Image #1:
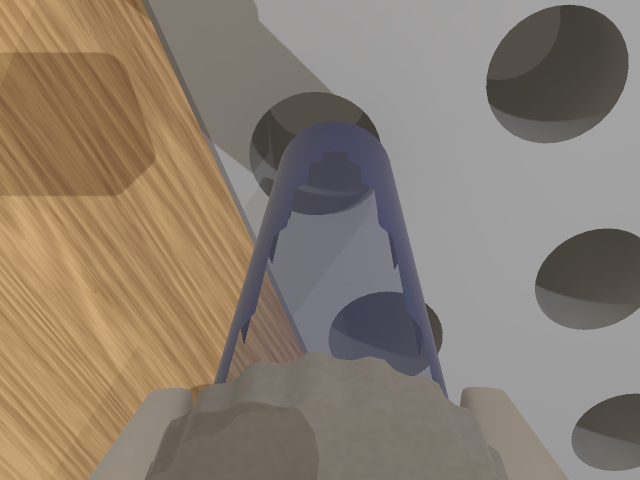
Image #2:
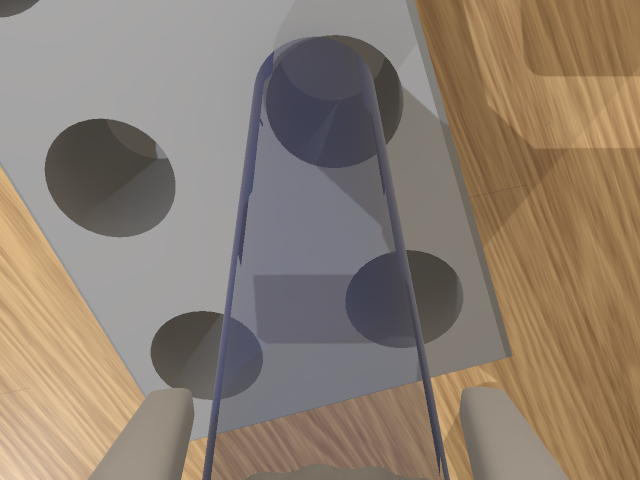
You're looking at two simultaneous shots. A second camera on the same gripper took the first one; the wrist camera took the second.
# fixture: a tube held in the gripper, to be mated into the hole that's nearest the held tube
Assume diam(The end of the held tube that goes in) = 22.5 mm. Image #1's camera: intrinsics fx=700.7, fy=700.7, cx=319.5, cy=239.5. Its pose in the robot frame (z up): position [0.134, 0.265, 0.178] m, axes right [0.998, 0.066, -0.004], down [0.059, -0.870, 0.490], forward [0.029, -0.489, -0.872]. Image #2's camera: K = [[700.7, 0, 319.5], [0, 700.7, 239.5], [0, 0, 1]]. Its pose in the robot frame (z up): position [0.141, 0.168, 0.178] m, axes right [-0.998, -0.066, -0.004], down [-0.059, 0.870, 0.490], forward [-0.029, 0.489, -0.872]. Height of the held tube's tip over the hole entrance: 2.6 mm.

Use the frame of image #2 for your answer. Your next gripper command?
Swing the tube's rear end 8 deg toward the viewer, pivoting on its tip. Move the tube 0.38 cm to the right and 0.31 cm away from the viewer. Then slide it straight in.
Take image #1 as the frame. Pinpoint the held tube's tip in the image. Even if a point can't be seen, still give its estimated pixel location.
(334,176)
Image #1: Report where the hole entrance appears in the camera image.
(315,156)
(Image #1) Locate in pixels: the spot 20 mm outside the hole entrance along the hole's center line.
(314,200)
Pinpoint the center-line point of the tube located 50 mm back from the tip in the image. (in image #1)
(332,284)
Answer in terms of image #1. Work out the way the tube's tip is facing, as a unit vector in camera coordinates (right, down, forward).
[0.03, -0.37, 0.93]
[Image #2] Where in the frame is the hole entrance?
(334,104)
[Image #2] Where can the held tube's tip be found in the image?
(314,93)
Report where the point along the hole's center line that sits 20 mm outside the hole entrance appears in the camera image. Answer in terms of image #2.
(336,143)
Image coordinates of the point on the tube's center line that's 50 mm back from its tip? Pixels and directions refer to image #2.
(319,260)
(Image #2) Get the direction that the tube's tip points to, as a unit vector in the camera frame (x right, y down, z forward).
[-0.02, -0.60, 0.80]
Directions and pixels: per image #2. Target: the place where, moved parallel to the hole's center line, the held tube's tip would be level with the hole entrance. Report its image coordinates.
(314,89)
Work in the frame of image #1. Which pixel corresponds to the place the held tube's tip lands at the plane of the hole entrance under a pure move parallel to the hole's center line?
(334,170)
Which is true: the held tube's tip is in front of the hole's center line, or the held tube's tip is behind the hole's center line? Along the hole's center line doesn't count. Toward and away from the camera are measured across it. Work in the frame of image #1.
behind
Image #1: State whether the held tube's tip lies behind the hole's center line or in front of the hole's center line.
behind
